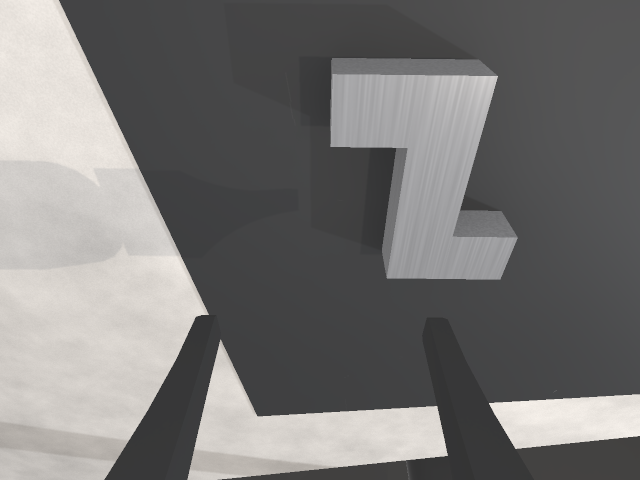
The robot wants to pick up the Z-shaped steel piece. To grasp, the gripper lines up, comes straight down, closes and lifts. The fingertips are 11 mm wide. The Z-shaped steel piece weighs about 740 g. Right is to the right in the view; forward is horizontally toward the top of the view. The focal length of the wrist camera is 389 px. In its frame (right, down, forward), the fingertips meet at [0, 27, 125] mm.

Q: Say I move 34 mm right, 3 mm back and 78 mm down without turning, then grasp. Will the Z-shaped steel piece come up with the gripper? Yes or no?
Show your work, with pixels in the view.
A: Open fingertips: [325, 199] and [462, 200]
Their height above the table: 6 mm
Way in: clear.
The fingers overlap it by 16 mm from their tips.
Width at the pads: 28 mm
Once gripped, the pads press on it head-on.
Weight: about 740 g
Center of mass: [426, 183], 13 mm horizontally from the middle of where it's gripped
The pads can hold that.
Answer: Yes

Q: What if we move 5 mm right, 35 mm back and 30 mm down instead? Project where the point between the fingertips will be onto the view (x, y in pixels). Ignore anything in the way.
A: [332, 320]

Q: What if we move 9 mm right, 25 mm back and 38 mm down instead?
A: [341, 292]

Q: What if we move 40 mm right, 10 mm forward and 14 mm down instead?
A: [441, 273]

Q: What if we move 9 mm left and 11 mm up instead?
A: [290, 355]
